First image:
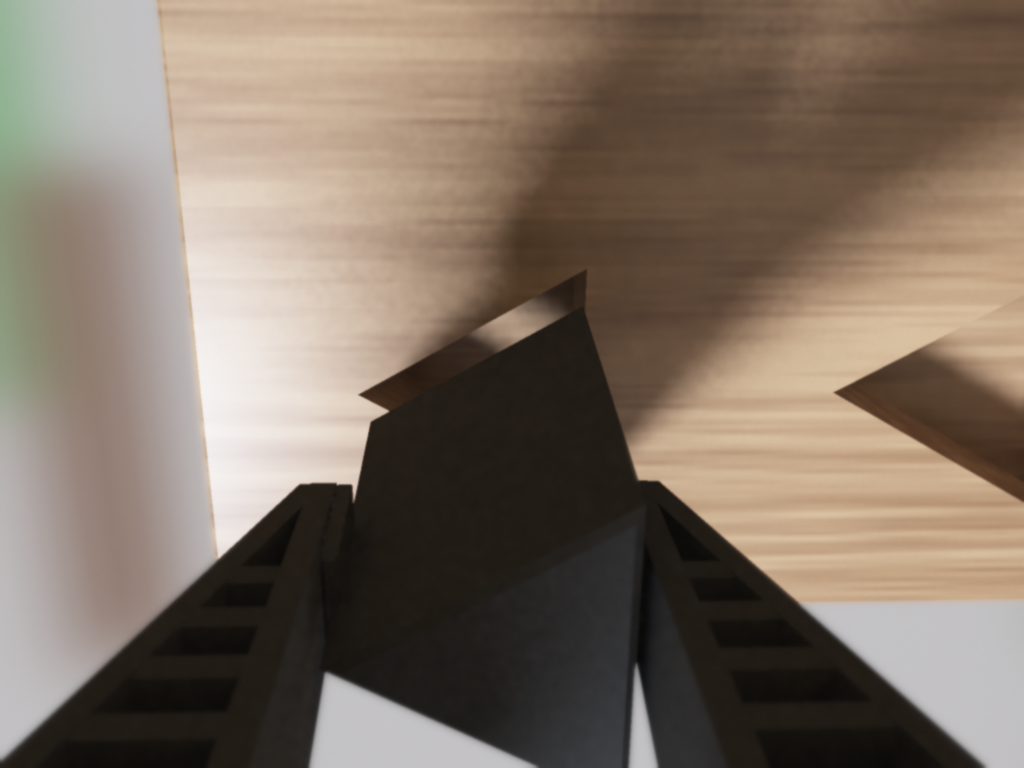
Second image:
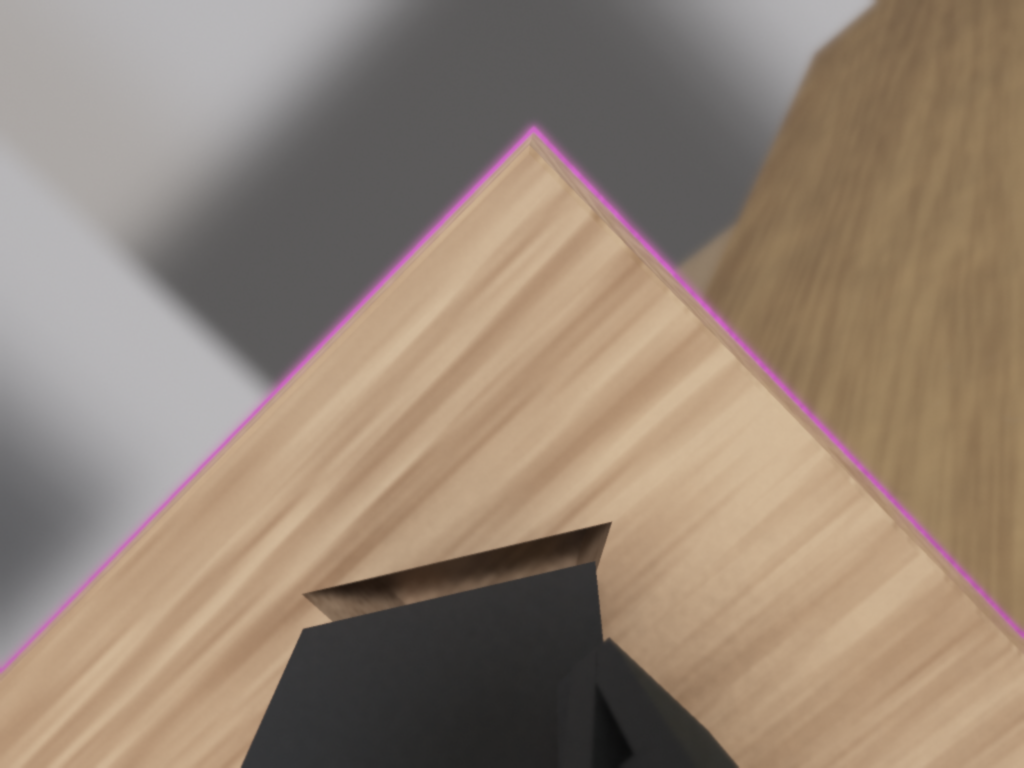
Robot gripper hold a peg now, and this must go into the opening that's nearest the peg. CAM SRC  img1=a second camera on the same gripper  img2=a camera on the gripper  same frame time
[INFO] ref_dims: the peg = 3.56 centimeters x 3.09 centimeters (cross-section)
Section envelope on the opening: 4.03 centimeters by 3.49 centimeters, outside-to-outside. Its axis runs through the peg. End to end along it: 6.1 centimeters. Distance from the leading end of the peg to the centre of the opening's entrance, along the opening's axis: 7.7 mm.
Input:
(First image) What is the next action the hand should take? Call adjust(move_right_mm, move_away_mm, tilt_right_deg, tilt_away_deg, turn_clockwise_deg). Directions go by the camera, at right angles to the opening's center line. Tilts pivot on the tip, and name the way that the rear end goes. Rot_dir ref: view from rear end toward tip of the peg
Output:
adjust(0.0, -0.7, 0, 0, 0)
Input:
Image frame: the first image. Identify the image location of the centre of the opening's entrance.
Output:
[507, 394]
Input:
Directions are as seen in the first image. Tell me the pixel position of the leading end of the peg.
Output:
[509, 418]
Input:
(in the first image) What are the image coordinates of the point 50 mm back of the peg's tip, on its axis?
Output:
[525, 607]
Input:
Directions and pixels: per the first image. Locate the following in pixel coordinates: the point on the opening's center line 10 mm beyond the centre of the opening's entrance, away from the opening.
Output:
[510, 420]
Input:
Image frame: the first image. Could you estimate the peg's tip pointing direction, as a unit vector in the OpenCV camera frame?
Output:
[-0.04, -0.37, 0.93]
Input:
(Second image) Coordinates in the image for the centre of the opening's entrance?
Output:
[479, 640]
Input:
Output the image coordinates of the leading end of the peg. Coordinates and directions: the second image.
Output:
[471, 667]
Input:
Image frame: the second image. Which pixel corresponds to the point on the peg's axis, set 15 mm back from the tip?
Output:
[461, 739]
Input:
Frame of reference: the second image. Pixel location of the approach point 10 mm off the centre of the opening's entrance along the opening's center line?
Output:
[474, 681]
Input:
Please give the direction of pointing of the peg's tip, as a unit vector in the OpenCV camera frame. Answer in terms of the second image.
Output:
[0.03, -0.26, 0.96]
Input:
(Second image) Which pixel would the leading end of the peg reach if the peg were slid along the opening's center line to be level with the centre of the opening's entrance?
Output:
[475, 636]
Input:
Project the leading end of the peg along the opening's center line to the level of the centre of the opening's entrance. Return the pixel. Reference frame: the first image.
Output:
[507, 398]
